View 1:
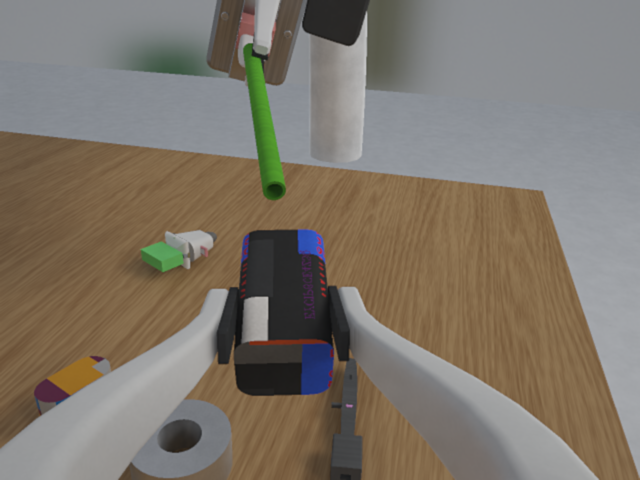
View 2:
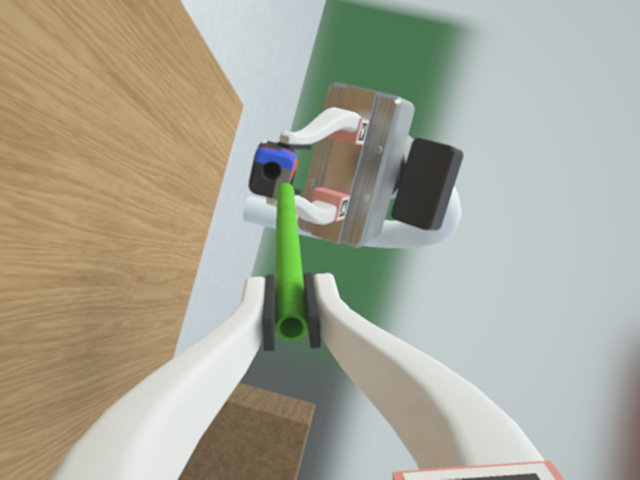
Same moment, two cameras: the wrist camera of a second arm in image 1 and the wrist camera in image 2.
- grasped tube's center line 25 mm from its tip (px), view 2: (286, 208)
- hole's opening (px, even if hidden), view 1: (289, 254)
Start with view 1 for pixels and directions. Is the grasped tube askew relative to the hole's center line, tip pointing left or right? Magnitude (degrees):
6° right
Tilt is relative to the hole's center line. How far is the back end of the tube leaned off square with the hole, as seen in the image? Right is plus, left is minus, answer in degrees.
-6°
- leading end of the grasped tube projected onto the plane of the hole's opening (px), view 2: (284, 183)
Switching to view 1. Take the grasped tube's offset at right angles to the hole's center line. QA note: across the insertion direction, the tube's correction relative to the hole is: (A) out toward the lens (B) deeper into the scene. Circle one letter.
B
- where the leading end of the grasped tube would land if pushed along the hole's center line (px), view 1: (273, 235)
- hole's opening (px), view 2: (271, 170)
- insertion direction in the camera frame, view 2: [-0.07, -0.25, 0.96]
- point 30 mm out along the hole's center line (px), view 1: (287, 196)
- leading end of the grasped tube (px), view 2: (285, 191)
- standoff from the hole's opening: 23 mm
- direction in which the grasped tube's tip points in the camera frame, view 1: [0.16, 0.65, -0.75]
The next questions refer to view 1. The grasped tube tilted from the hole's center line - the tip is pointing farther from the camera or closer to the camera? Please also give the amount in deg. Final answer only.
2° farther
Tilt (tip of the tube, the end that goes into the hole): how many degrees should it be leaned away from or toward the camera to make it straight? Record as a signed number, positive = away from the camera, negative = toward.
-2°
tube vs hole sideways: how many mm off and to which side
4 mm, left
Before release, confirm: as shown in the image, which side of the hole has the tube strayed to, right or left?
Left
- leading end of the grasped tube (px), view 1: (274, 190)
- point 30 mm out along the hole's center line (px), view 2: (270, 180)
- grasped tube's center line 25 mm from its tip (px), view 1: (267, 150)
